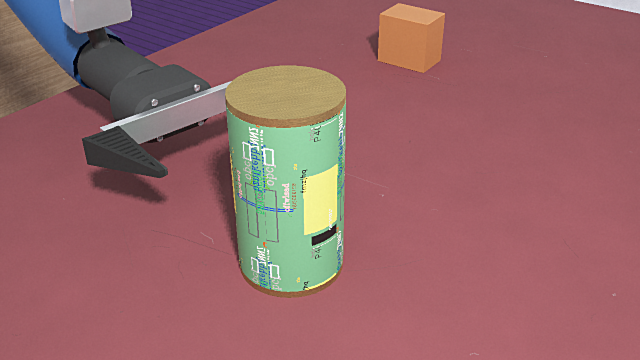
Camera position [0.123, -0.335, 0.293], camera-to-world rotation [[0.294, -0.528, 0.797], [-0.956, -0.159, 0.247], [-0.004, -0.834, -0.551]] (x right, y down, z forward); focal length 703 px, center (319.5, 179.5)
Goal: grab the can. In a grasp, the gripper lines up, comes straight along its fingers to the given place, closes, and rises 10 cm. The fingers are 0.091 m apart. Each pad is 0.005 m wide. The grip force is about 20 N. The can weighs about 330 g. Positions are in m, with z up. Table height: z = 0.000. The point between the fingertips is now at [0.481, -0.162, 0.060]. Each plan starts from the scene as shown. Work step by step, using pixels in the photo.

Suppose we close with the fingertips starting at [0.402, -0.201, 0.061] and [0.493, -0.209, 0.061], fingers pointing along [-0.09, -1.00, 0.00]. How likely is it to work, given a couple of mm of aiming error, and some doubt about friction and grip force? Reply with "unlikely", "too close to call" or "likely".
Open fingertips: [237, 225] and [304, 146]
Their height above the table: 0.061 m
Way in: clear.
The fingers overlap it by 0.024 m from their tips.
Width at the pads: 0.062 m
Once gripped, the pads press on it about 15° from head-on.
Weight: about 330 g
Center of mass: [288, 183]
The pads can hold that.
Answer: likely

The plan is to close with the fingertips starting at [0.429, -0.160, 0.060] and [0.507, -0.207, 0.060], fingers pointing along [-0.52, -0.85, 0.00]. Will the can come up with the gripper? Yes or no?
Open fingertips: [190, 188] and [307, 137]
Their height above the table: 0.060 m
Way in: clear.
Between the pads: nothing. They close 0.003 m short of it.
Answer: No
